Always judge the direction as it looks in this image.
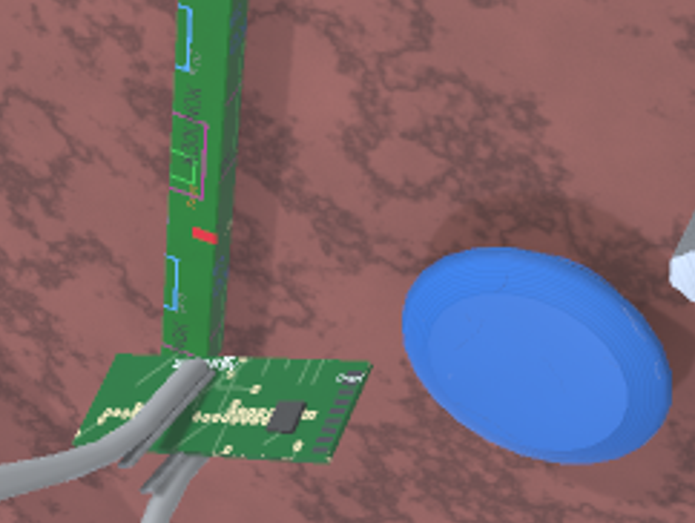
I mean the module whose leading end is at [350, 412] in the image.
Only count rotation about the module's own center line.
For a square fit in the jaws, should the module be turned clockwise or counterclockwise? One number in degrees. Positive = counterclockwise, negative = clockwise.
-15
